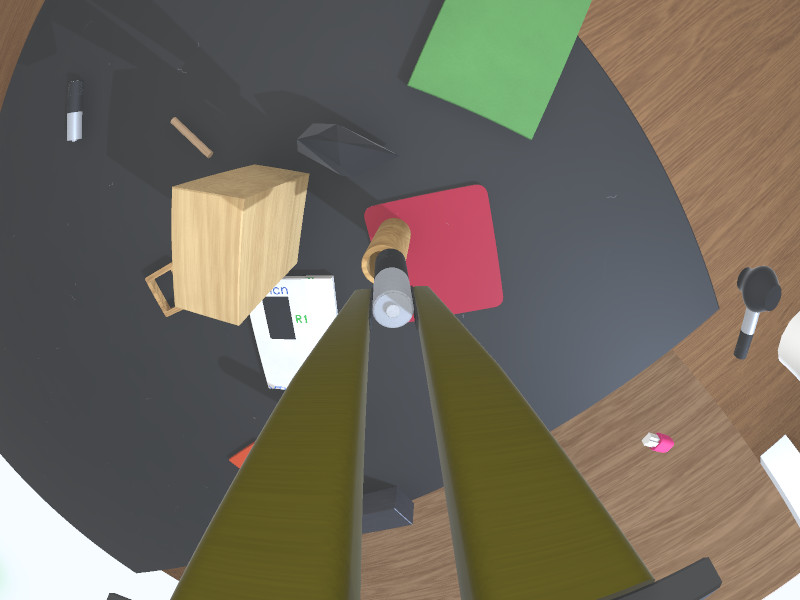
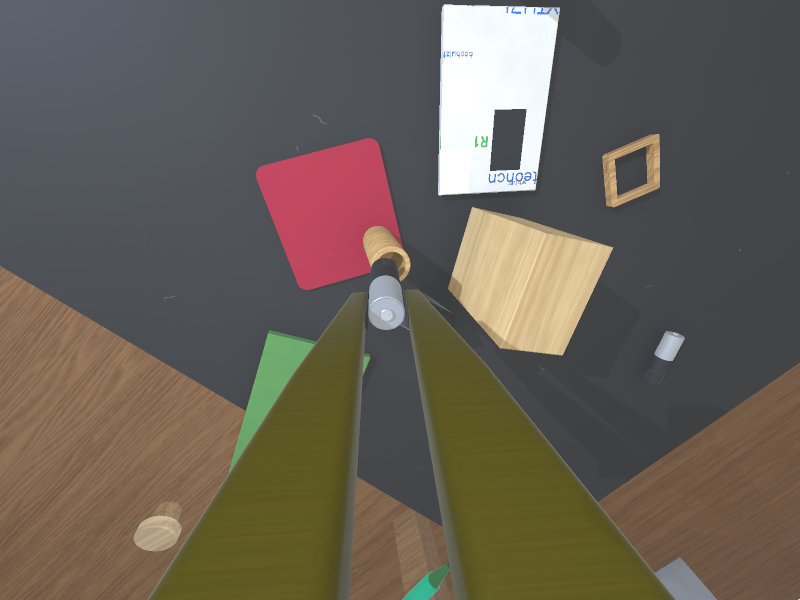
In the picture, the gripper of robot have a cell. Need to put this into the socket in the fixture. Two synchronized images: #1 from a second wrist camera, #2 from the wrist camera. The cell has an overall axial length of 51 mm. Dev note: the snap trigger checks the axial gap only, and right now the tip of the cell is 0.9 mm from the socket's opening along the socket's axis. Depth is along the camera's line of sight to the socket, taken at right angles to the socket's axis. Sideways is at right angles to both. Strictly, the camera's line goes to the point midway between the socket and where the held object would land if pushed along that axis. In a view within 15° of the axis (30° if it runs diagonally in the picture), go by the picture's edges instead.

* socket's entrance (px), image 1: x=382, y=266
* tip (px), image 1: x=390, y=262
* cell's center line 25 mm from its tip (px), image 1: x=391, y=282
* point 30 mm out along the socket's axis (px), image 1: x=373, y=292
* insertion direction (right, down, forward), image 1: [0.08, -0.43, 0.90]
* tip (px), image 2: x=384, y=270
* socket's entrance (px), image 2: x=391, y=266
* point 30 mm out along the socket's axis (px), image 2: x=402, y=286
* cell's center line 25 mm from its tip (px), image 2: x=385, y=289
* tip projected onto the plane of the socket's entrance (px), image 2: x=383, y=270
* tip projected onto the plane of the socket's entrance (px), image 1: x=390, y=262
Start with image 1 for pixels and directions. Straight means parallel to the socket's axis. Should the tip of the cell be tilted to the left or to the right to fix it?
The tip should be tilted to the right.
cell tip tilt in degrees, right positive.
-6
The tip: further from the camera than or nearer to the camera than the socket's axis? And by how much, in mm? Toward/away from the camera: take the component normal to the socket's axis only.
3.2 mm nearer
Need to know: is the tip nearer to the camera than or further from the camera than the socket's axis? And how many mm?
3.2 mm nearer
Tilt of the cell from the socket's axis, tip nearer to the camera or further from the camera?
further
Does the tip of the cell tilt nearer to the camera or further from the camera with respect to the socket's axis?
further
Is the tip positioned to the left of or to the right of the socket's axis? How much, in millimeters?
3.0 mm right
